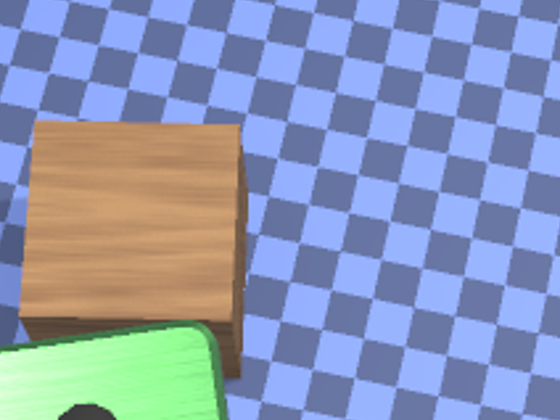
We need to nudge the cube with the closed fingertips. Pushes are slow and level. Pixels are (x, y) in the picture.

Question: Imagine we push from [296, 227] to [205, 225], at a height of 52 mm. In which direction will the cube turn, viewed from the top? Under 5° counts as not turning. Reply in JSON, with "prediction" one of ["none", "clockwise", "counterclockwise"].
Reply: {"prediction": "none"}

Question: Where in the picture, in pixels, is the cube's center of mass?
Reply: [140, 253]

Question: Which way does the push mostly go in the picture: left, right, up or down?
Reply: left
